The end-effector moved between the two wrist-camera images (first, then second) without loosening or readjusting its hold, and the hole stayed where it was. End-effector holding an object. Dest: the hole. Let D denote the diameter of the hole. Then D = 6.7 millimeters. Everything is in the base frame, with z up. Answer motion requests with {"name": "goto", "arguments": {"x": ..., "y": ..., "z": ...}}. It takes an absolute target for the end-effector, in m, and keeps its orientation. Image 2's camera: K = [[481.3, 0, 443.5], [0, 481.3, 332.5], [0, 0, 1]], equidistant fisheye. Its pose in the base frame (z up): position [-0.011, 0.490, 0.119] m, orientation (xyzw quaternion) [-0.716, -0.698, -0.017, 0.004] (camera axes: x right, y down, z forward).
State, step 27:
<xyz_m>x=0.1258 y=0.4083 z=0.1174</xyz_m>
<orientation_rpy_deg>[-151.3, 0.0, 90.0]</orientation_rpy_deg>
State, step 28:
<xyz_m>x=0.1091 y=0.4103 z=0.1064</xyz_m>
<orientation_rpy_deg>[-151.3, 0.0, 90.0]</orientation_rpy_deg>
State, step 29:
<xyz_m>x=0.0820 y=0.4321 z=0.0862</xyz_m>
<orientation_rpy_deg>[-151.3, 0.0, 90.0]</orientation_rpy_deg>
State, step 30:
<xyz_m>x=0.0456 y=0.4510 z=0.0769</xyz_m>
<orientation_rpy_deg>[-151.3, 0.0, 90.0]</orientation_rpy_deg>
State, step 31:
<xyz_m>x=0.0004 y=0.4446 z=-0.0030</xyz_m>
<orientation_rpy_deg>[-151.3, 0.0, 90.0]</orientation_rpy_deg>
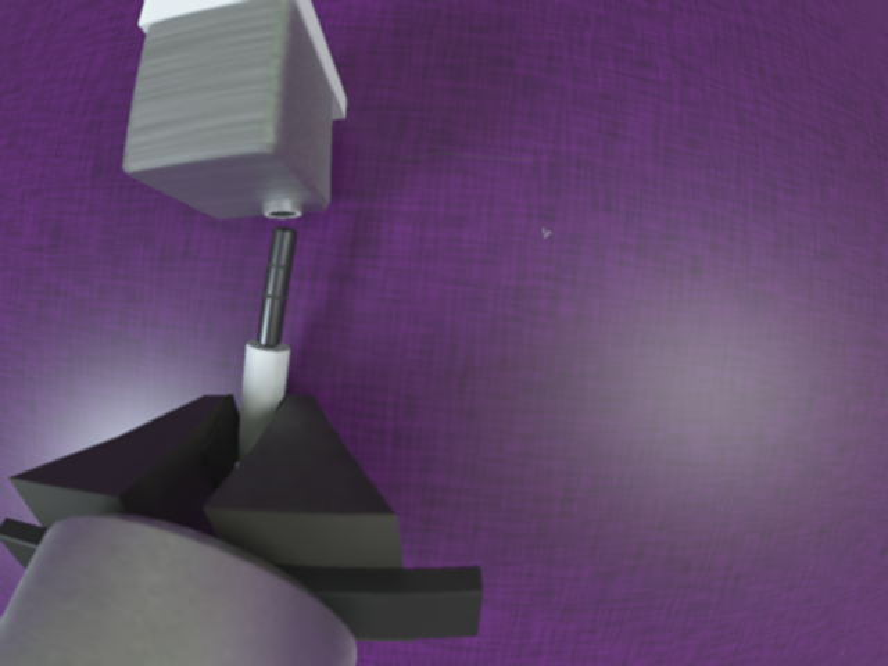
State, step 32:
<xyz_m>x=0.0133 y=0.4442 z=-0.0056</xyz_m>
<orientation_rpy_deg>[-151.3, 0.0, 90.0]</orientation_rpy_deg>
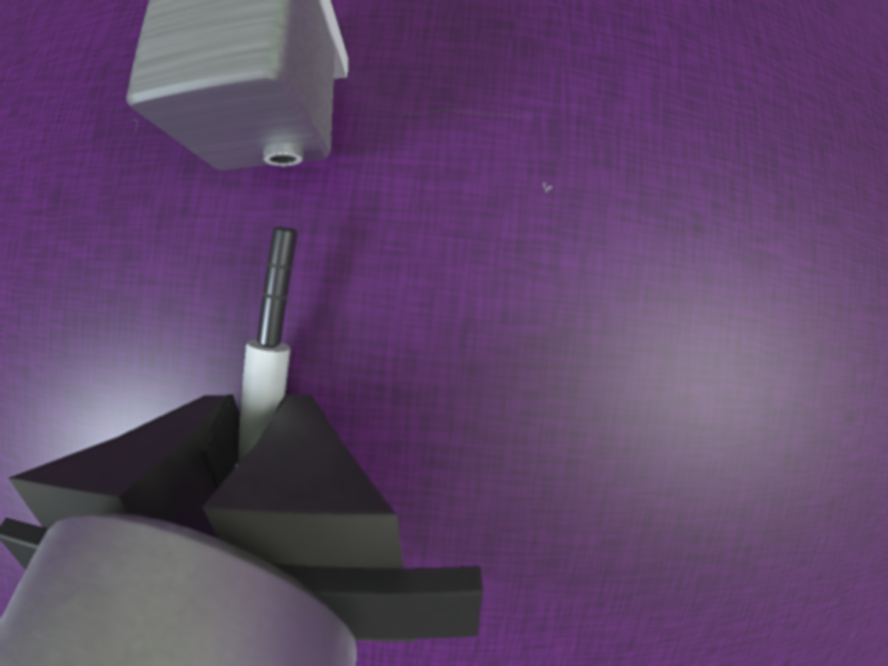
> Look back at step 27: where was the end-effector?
x=0.1258 y=0.4083 z=0.1174

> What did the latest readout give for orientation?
[-151.3, 0.0, 90.0]
